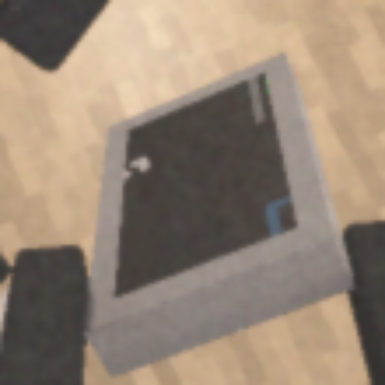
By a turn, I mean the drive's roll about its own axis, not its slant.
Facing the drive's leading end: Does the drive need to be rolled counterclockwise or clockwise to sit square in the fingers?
Counterclockwise

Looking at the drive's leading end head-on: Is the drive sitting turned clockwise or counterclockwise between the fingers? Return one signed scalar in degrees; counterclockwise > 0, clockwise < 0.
-20

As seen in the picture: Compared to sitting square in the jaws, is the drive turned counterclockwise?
Yes
